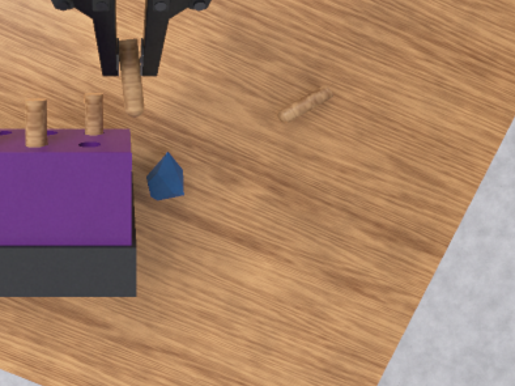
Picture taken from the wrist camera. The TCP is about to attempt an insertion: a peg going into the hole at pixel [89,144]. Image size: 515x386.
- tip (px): x=135, y=117
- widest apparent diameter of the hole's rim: 23 px
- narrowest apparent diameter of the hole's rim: 6 px
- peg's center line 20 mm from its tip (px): x=131, y=78
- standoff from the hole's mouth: 11.6 mm
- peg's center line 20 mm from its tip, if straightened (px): x=135, y=78
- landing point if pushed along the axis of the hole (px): x=135, y=139
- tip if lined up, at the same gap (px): x=89, y=120
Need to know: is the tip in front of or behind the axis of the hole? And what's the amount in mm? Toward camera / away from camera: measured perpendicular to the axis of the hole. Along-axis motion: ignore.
Can't tell exactly from this view: probably between 6.0 mm behind and 17.0 mm behind. A closer look or another angle would help.
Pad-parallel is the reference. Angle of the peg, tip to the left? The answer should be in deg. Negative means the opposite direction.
-5.9
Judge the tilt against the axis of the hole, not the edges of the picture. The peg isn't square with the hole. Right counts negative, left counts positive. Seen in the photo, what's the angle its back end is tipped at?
5.9°
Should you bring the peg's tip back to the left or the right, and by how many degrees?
The left, 5.9°
